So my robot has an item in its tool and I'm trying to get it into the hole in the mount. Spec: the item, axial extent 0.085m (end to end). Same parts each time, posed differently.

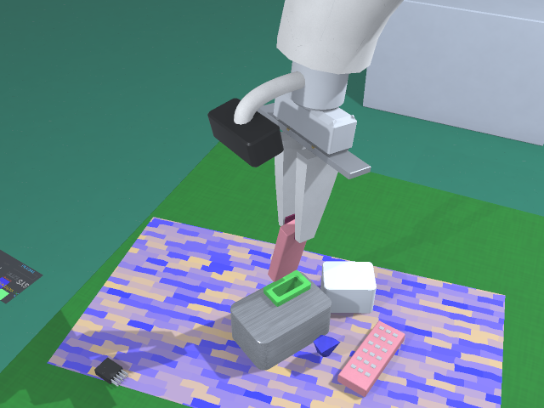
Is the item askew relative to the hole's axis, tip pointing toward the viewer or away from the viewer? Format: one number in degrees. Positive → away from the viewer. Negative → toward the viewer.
13

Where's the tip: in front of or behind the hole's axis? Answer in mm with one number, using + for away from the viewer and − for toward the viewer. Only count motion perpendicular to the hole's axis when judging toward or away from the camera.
6.0

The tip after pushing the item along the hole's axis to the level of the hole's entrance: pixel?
(282, 281)

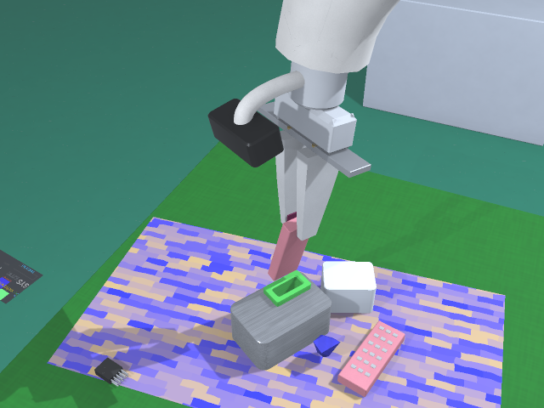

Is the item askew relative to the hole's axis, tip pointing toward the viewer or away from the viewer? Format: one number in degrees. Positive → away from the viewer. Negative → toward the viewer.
10

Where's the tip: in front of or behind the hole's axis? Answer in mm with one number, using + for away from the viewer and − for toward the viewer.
7.4

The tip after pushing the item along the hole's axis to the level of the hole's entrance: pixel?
(282, 280)

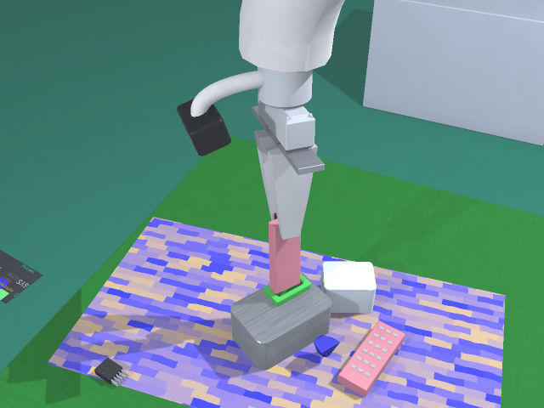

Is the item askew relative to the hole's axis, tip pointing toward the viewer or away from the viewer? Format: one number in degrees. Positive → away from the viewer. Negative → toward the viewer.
-5

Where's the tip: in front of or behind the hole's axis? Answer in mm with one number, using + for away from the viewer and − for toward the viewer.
-1.8

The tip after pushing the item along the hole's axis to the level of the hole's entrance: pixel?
(285, 286)

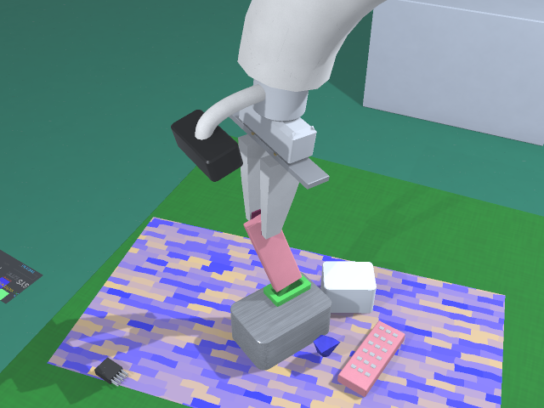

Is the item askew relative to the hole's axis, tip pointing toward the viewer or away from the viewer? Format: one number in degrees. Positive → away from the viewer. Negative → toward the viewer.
-7

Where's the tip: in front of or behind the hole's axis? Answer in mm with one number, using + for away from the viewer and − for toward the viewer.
0.0

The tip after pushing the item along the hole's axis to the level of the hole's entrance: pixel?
(287, 285)

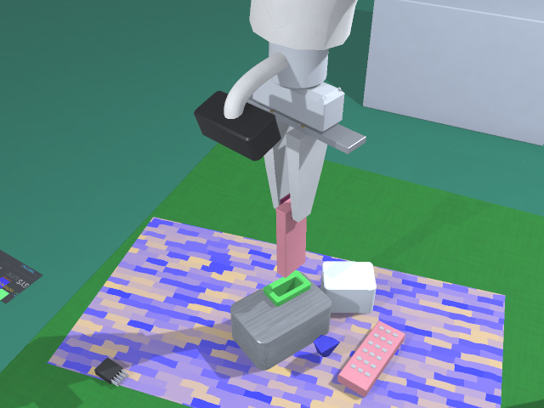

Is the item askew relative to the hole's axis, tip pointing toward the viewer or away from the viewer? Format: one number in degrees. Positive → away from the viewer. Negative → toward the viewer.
1

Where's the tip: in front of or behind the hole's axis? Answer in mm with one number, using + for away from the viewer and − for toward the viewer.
-5.8

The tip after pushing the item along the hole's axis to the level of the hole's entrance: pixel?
(290, 289)
